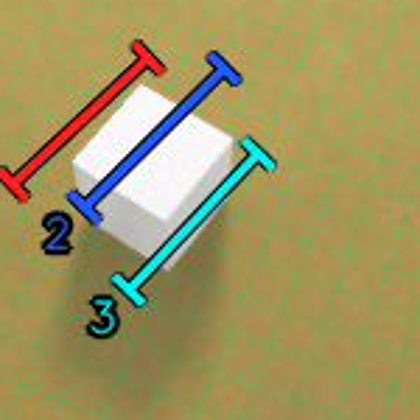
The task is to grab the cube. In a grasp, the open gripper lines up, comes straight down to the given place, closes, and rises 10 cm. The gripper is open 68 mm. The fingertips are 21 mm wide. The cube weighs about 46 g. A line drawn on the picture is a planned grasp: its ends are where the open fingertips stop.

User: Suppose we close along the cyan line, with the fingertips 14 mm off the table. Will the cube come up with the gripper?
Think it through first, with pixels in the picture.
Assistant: Open fingertips: (129, 290) and (257, 153)
Way in: clear.
The fingers overlap it by 23 mm from their tips.
Width at the pads: 37 mm
Once gripped, the pads press on it head-on.
Weight: about 46 g
Center of mass: (155, 179), 16 mm horizontally from the middle of where it's gripped
The pads can hold that.
Answer: Yes
